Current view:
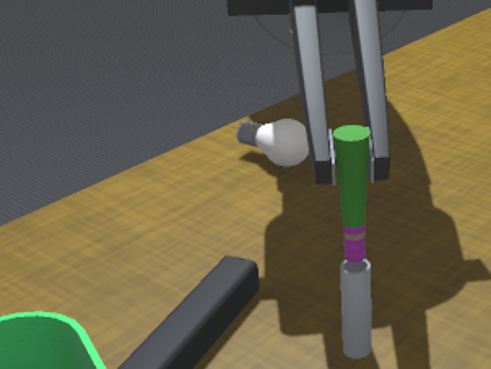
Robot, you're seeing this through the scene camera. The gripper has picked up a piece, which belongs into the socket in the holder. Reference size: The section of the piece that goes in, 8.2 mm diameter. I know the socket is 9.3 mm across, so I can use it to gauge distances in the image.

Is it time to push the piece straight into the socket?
Yes. It's lined up and straight, so guide it straight in.
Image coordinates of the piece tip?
[355, 257]
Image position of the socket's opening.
[355, 265]
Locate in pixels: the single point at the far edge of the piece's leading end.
[354, 251]
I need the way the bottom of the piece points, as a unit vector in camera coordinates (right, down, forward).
[-0.03, 0.91, 0.41]
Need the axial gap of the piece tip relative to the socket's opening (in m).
0.004
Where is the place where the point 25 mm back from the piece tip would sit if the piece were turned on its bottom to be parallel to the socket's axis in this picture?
[353, 201]
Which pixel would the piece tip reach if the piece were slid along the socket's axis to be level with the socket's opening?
[355, 265]
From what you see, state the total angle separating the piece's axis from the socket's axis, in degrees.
0.1
